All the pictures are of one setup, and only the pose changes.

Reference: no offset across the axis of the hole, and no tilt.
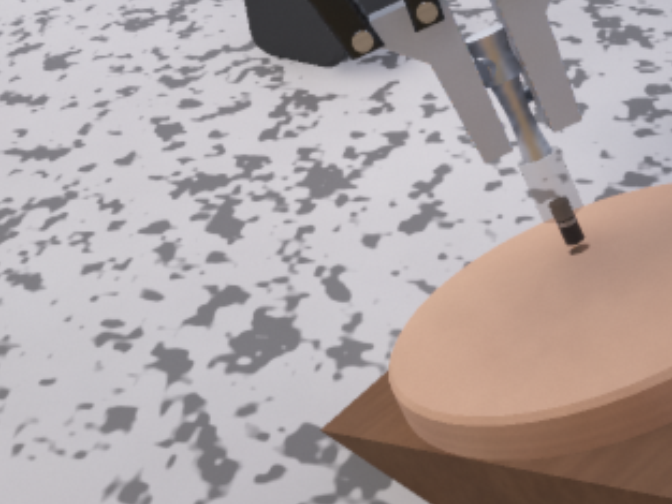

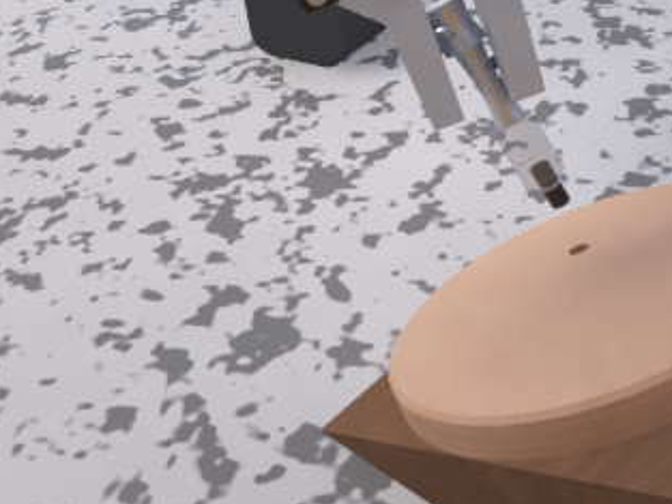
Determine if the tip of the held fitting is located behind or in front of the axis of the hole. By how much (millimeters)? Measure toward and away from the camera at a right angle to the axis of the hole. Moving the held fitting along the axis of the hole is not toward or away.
In front, 5.7 mm
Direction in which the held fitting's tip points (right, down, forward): [0.52, 0.84, 0.13]
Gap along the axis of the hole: 13.6 mm

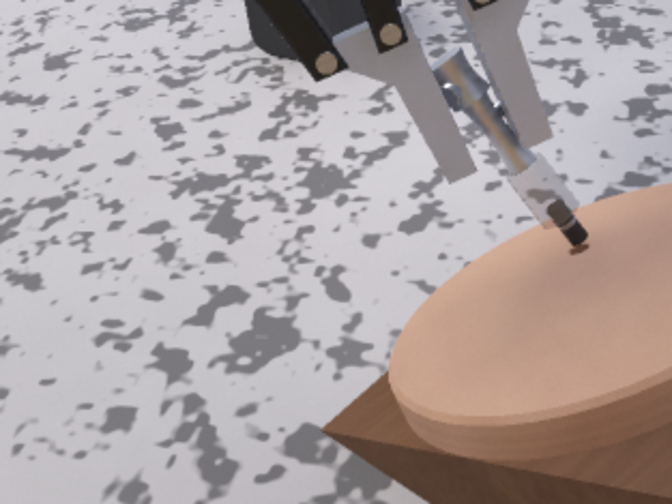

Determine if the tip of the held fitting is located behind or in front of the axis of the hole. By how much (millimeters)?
Behind, 0.3 mm
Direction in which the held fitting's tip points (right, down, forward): [0.61, 0.79, 0.11]
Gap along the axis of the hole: 1.8 mm

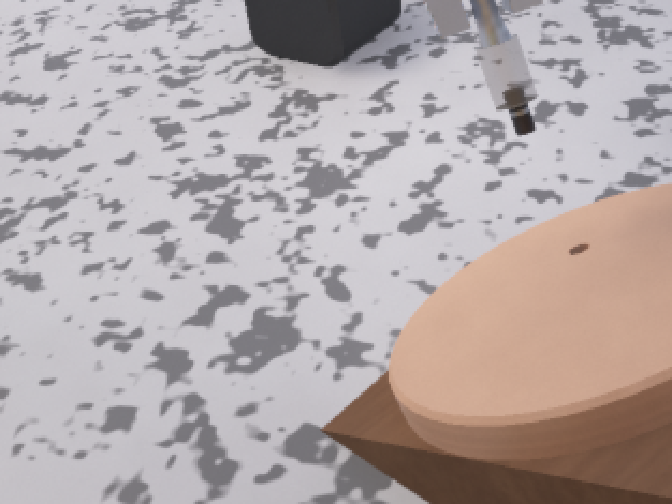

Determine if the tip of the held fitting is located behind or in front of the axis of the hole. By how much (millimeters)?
Behind, 2.4 mm
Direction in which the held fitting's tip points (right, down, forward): [0.33, 0.94, 0.12]
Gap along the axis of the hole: 29.9 mm

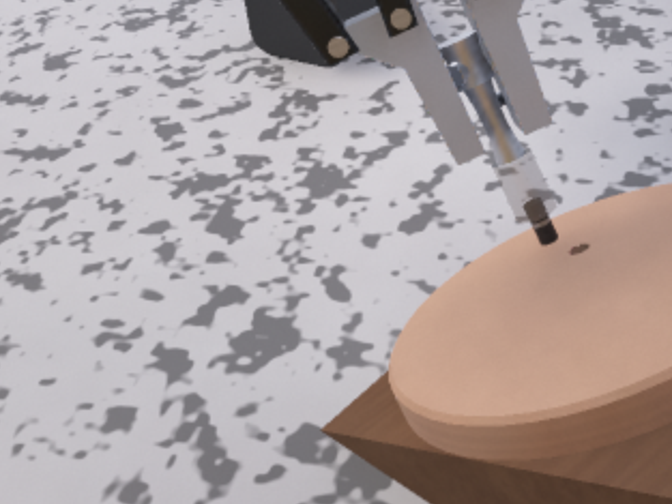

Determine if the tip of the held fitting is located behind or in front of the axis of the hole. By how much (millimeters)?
Behind, 4.9 mm
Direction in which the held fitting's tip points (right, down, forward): [0.43, 0.90, 0.11]
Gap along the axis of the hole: 2.7 mm

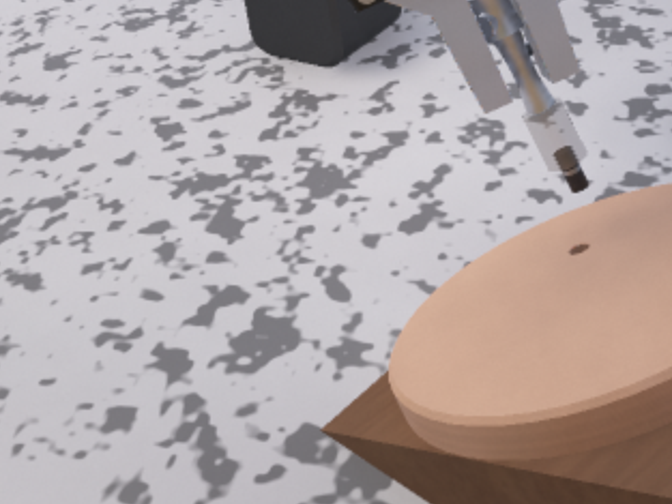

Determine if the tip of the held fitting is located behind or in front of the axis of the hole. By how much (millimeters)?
Behind, 9.3 mm
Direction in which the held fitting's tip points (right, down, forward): [0.45, 0.88, 0.16]
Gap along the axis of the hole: 10.3 mm

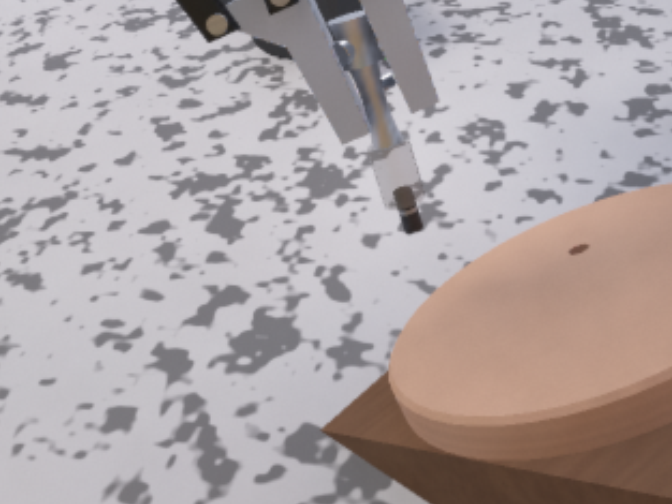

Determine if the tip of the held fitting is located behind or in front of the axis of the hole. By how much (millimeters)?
Behind, 6.0 mm
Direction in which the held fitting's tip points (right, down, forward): [0.29, 0.94, 0.19]
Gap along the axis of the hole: 18.5 mm

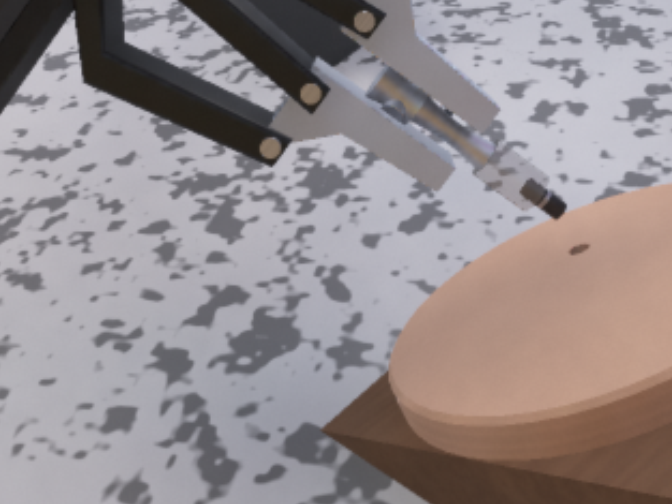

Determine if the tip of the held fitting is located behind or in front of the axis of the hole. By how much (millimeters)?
Behind, 2.5 mm
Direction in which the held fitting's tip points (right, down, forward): [0.80, 0.59, 0.09]
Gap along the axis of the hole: 9.0 mm
